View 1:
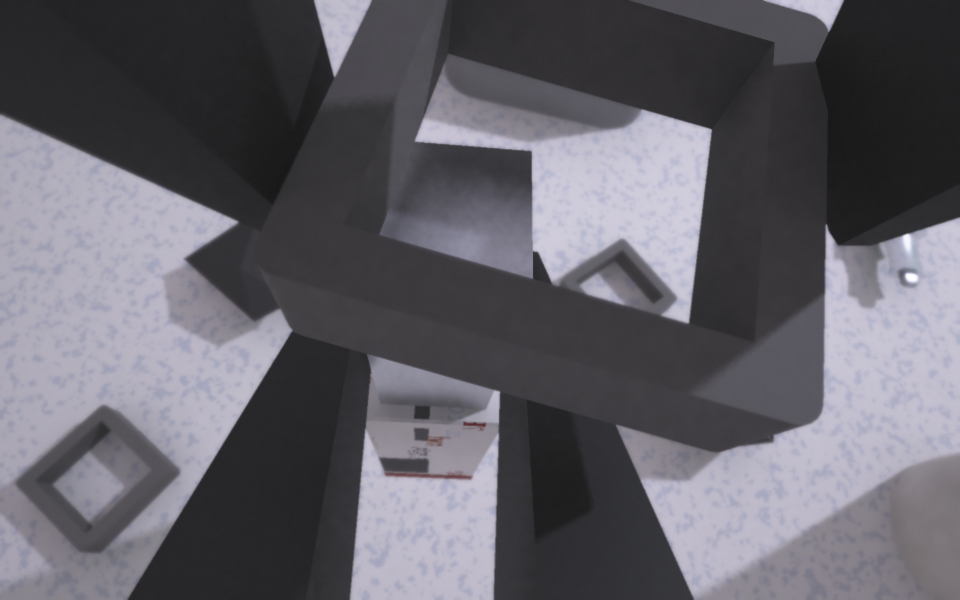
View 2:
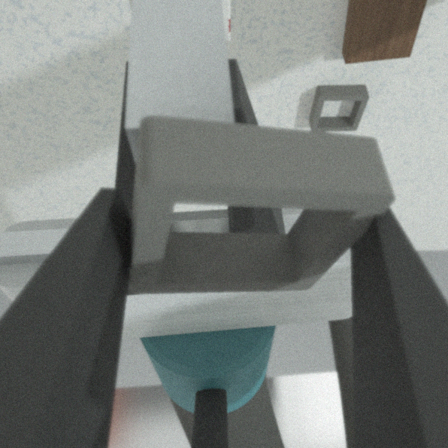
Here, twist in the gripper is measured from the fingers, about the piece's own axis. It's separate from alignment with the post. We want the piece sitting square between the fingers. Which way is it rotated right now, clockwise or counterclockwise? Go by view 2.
Right now it's rotated clockwise, by 13°.
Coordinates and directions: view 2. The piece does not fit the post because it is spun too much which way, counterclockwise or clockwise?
clockwise
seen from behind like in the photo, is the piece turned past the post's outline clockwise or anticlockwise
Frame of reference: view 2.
clockwise
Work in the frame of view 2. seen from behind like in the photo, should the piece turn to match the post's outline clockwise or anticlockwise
anticlockwise
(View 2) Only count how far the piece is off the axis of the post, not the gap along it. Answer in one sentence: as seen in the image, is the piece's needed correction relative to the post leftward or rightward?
Its needed correction is leftward.
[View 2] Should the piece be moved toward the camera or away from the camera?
toward the camera
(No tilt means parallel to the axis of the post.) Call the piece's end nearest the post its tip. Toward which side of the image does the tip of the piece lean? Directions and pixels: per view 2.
Left
